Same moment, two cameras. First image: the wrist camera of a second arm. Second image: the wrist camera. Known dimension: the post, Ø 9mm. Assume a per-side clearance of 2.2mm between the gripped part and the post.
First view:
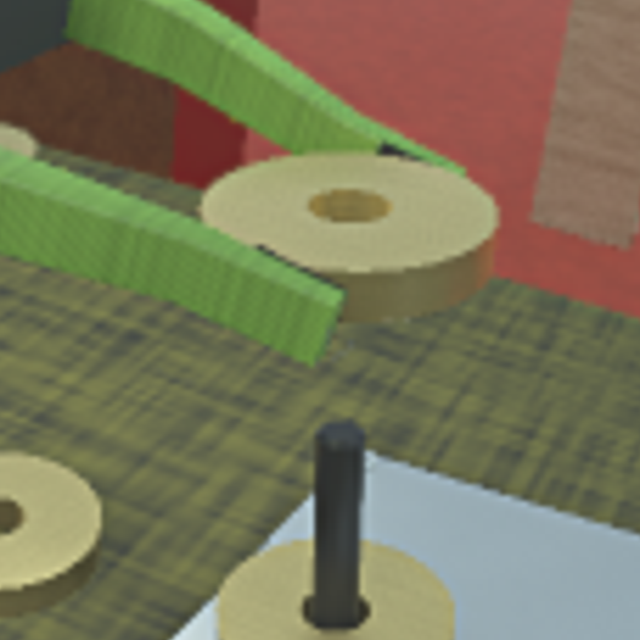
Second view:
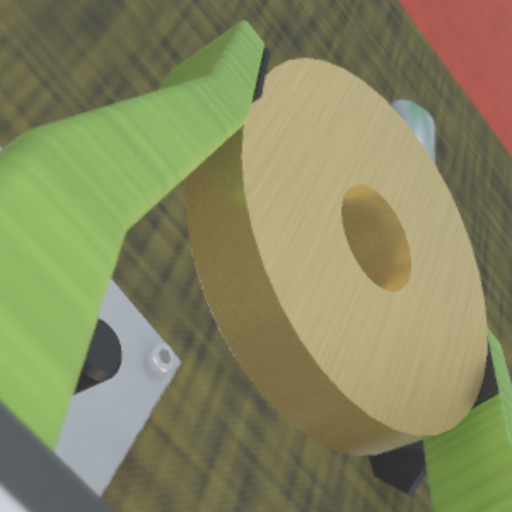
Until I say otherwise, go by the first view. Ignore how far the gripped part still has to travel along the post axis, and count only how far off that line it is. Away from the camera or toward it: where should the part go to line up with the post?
Away from it

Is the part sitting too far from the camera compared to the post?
No

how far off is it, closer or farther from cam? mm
closer, 3 mm
